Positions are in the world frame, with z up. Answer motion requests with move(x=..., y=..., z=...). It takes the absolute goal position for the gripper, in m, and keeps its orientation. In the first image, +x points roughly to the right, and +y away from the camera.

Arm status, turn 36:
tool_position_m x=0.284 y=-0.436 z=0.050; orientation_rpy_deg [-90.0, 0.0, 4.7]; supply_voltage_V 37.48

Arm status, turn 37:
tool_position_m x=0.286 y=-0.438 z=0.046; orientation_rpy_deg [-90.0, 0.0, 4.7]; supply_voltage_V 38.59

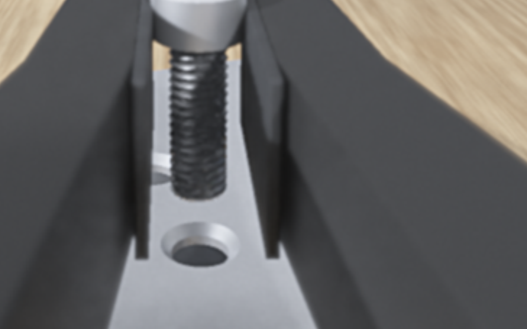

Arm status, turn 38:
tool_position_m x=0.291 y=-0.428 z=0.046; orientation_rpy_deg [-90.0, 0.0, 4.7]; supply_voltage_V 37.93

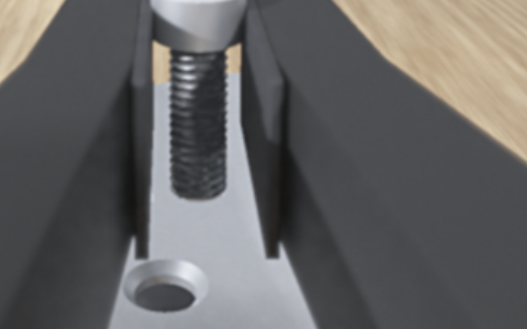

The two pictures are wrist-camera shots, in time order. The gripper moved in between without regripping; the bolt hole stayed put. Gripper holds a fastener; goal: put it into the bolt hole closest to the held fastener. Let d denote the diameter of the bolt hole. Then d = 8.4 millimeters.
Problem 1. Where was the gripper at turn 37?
x=0.286 y=-0.438 z=0.046
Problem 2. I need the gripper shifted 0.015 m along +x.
move(x=0.306, y=-0.428, z=0.046)
